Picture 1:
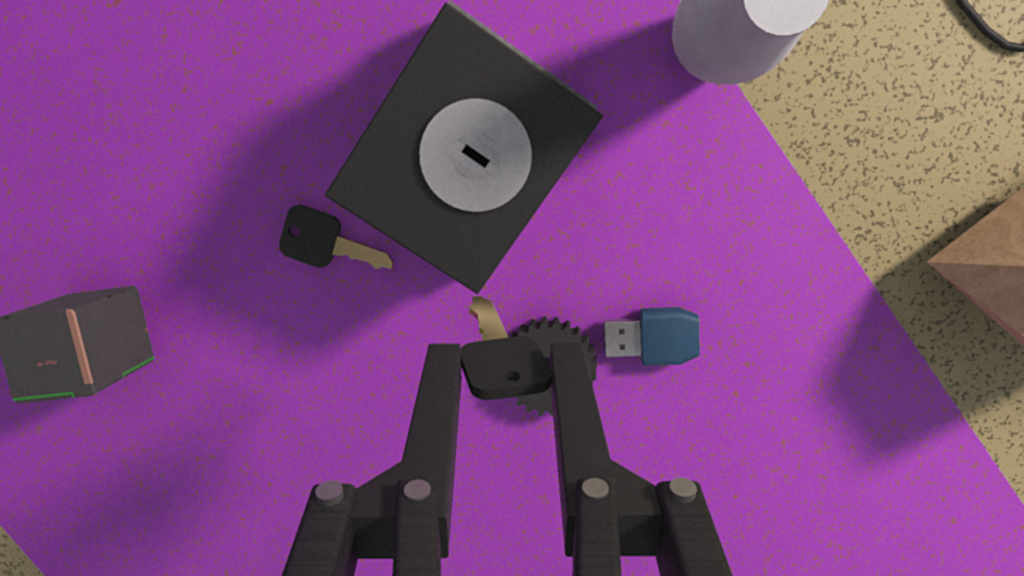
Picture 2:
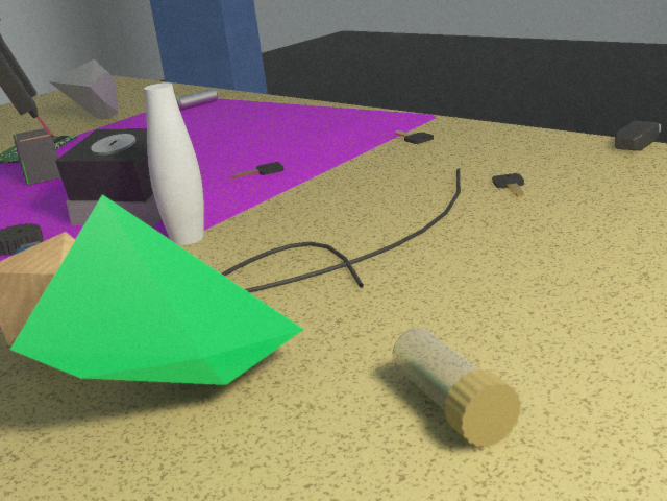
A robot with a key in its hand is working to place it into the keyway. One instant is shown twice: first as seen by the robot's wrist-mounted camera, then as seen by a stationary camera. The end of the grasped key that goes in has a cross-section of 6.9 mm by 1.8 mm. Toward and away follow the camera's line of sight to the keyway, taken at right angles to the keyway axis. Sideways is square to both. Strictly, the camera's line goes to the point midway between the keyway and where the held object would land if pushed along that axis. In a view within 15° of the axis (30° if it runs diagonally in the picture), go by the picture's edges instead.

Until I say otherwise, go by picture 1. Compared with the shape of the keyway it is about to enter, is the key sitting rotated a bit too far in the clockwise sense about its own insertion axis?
No

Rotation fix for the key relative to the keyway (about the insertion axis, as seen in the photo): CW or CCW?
CW

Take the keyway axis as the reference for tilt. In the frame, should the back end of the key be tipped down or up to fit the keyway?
up

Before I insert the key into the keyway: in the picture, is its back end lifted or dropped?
Dropped

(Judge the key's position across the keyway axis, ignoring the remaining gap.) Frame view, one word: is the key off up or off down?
down

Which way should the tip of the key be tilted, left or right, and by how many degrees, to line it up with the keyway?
Right, 14 degrees
